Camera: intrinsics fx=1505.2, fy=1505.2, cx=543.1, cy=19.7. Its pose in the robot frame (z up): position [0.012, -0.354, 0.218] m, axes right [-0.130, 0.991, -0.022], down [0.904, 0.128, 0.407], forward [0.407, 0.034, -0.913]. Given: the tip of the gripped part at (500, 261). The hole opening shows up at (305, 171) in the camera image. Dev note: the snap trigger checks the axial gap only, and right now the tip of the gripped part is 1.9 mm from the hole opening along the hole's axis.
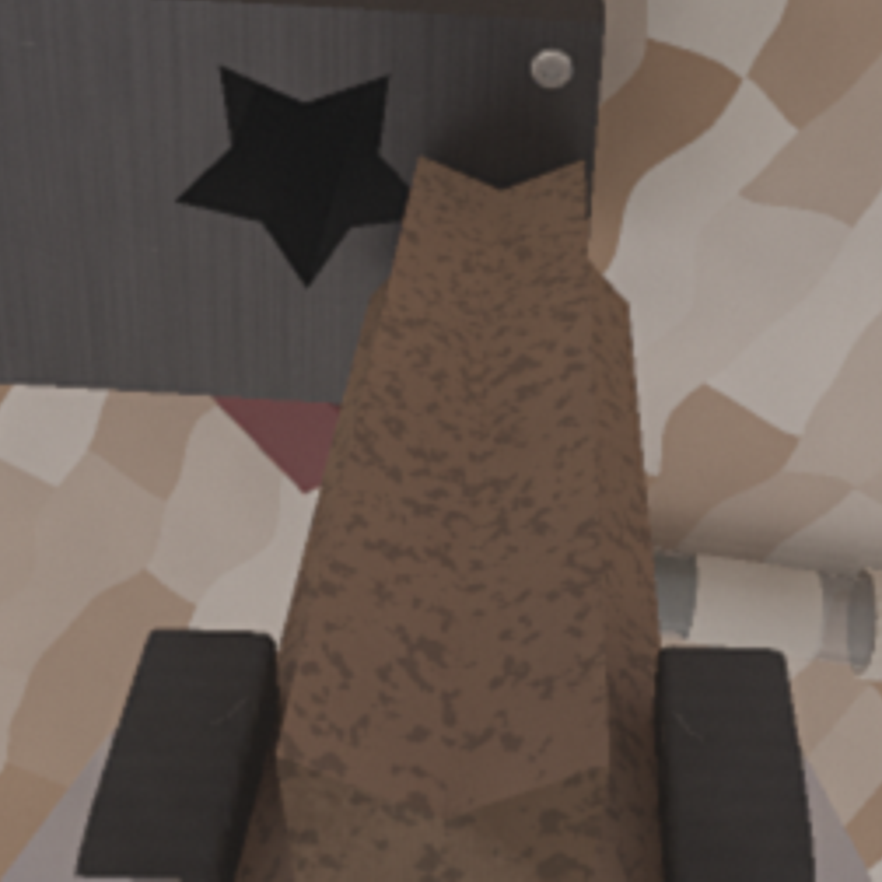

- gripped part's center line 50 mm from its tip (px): (477, 525)
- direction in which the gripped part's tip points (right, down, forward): [0.01, -0.29, 0.96]
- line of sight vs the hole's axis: 31.4°
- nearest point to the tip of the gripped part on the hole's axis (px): (302, 179)
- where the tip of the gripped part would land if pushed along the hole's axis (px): (501, 252)
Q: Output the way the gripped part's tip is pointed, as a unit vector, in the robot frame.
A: [0.13, 0.01, -0.99]
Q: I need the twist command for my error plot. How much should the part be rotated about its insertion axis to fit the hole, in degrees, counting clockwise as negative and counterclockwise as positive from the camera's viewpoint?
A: -1.8°
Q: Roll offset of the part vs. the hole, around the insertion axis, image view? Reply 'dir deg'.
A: ccw 1.8
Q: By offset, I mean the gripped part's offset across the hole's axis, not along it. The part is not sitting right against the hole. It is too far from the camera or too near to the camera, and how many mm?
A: Too far from the camera, by 5.7 mm.
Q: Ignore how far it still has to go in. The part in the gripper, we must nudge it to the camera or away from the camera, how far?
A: To the camera, 5.7 mm.
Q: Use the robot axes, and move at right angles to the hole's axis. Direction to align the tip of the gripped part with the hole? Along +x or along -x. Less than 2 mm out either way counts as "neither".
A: -x
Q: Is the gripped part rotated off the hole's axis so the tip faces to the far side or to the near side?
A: far side
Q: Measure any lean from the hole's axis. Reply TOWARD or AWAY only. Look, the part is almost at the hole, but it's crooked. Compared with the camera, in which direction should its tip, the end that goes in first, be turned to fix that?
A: TOWARD
